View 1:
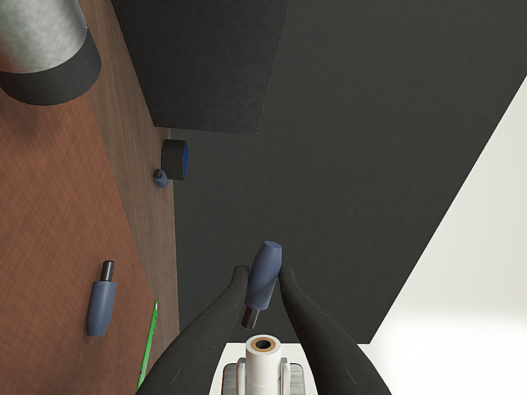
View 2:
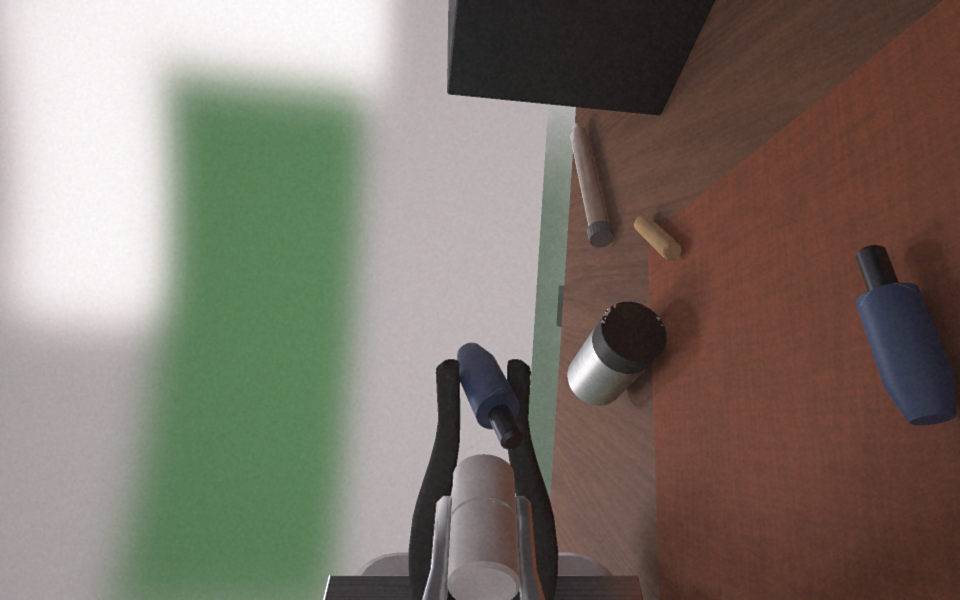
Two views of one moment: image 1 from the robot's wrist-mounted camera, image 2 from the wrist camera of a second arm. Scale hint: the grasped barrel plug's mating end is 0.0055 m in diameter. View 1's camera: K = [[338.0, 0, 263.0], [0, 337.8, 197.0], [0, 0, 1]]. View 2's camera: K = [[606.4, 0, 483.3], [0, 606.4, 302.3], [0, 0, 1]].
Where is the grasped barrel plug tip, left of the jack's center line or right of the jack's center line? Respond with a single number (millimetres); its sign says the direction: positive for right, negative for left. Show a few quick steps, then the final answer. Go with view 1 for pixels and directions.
Tip at (246, 326), jack at (263, 344)
Gap along the axis ≈ 3.1 mm
Pushed straight in, it lands at (247, 334)
Its miss has a component of 16.1 px left
Scale that way ≈ 2.52 px/mm
Offset = 16.1 / 2.52 = 6.4 mm
Final answer: -6.4
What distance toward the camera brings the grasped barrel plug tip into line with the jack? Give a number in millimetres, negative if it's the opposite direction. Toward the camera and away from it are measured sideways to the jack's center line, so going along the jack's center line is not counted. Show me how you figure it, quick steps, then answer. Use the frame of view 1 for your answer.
Tip at (246, 326), jack at (263, 344)
Gap along the axis ≈ 3.1 mm
Pushed straight in, it lands at (247, 334)
Its miss has a component of 10.7 px away from the camera
Scale that way ≈ 1.44 px/mm
Offset = 10.7 / 1.44 = 7.4 mm
Final answer: 7.4
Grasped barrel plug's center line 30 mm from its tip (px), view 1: (268, 259)
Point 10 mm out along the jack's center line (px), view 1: (263, 320)
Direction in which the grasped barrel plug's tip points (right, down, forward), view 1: [-0.29, 0.94, 0.16]
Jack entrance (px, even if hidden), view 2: (483, 476)
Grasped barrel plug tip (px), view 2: (513, 442)
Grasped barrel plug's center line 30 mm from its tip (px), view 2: (475, 366)
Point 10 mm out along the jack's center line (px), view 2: (483, 445)
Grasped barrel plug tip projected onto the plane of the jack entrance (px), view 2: (513, 452)
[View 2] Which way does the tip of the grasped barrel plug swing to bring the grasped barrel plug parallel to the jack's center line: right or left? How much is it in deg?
Left, 17°
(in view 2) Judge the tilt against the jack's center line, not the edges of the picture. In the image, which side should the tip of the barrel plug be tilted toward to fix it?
Left
